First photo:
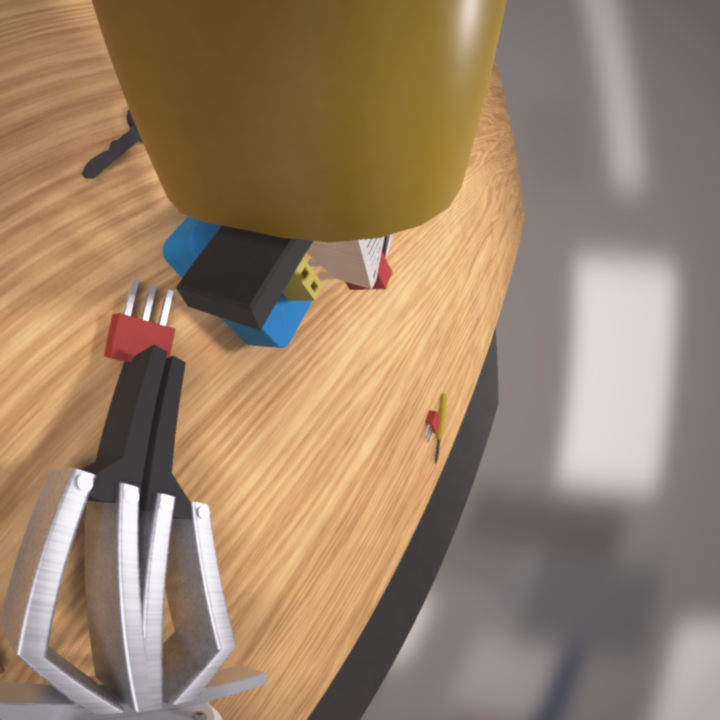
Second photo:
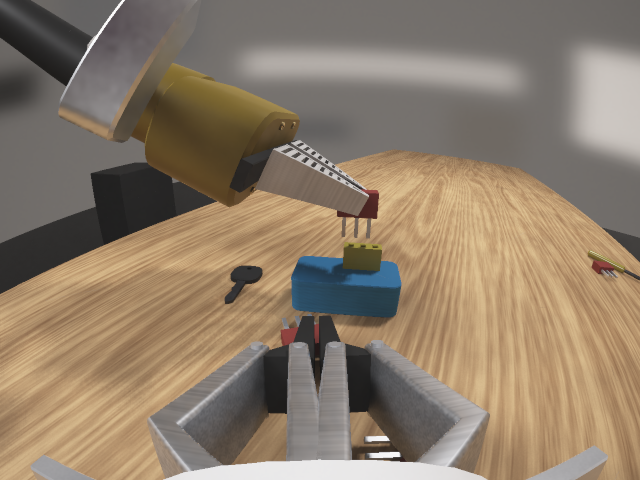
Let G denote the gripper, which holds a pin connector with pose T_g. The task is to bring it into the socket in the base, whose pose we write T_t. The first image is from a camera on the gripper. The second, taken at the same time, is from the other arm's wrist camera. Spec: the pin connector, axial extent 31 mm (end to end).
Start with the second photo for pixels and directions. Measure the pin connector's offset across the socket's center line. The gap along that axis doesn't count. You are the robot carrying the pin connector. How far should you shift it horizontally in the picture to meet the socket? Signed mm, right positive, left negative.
+5.3 mm

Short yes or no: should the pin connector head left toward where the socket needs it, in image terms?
No

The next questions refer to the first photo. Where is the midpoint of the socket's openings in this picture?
[305, 273]

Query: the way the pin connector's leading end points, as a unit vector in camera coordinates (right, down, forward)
[-0.85, -0.08, 0.53]

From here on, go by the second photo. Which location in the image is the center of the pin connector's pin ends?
[355, 237]

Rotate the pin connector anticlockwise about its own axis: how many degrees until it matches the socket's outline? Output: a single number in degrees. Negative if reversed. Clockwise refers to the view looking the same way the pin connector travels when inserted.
-2

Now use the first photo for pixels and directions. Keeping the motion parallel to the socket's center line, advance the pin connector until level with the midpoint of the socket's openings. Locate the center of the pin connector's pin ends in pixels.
[299, 263]

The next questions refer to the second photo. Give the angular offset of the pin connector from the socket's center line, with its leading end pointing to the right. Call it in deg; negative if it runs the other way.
0

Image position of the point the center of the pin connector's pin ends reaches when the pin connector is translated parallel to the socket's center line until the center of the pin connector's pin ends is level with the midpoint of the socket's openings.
[355, 245]

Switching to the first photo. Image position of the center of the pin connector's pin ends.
[310, 262]

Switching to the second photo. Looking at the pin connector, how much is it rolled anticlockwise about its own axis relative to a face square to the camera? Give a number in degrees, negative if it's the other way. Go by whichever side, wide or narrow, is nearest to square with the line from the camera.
2

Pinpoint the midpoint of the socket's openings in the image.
[363, 245]

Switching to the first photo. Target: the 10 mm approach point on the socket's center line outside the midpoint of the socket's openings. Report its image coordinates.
[324, 271]

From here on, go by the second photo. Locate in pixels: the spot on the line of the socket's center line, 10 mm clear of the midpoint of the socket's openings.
[364, 231]

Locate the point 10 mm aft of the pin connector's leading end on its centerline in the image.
[356, 222]

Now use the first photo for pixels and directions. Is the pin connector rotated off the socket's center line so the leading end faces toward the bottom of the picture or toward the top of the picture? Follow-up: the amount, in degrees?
0°

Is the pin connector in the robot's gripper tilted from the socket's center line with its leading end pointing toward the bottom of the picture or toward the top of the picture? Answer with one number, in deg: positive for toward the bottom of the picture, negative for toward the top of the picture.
0
